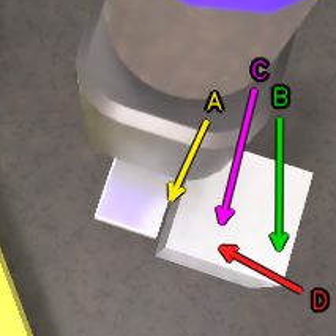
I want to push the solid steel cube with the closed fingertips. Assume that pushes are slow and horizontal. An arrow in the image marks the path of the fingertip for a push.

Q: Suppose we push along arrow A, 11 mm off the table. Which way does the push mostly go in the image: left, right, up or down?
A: down

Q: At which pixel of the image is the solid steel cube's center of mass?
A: [227, 217]

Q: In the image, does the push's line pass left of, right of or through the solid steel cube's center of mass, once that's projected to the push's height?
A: Left of it

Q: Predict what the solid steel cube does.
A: It slides, and turns counterclockwise by about 40° (seen from above).
